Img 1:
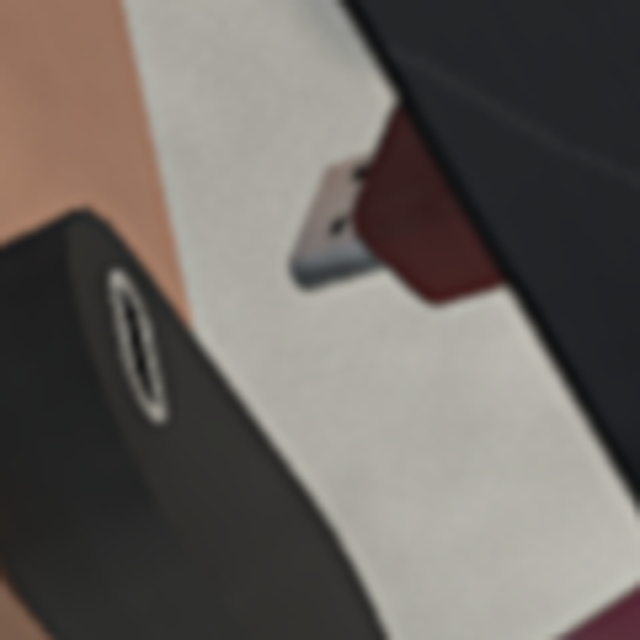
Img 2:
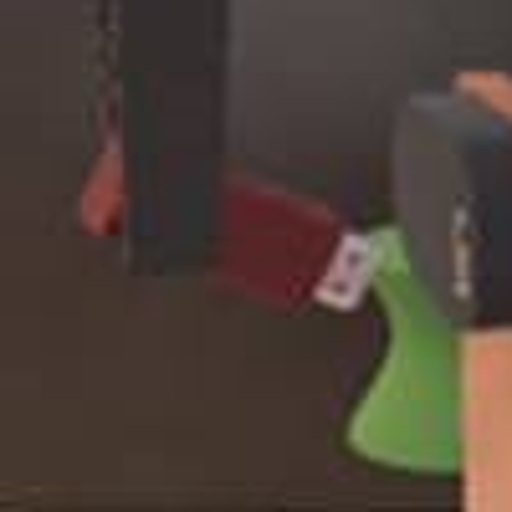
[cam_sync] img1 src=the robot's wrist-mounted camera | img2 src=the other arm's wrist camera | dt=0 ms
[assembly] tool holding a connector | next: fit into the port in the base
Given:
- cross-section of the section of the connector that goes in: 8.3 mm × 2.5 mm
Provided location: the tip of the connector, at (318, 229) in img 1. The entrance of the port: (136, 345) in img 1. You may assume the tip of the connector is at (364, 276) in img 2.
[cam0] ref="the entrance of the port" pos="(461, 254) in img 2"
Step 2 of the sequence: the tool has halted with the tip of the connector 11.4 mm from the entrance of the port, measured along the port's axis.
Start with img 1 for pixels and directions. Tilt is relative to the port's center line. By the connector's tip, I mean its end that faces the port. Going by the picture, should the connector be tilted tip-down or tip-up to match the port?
tip-down
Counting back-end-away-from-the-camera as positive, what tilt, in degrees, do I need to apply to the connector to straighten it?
32.9 degrees
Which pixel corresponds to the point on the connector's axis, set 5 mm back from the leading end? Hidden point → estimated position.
(388, 206)
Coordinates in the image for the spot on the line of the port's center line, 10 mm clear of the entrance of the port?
(305, 268)
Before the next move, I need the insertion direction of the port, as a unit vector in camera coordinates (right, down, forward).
[-0.86, 0.43, 0.26]
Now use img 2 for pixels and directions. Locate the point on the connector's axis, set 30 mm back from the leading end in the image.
(143, 194)
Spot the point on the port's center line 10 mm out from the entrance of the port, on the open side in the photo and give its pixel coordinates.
(375, 261)
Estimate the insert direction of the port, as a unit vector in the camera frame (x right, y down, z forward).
[0.98, -0.07, 0.17]
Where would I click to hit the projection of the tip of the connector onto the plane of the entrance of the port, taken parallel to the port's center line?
(462, 268)
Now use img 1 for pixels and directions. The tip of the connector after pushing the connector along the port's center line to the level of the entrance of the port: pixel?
(126, 317)
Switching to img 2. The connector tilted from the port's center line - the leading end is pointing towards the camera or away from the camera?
Away
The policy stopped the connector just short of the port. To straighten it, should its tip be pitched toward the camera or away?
Its tip should be pitched toward the camera.
